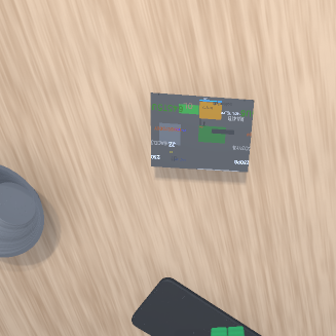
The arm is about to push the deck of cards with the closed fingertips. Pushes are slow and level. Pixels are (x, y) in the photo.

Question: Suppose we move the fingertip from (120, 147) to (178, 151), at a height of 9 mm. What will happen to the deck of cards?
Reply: It slides, and turns counterclockwise by about 15° (seen from above).
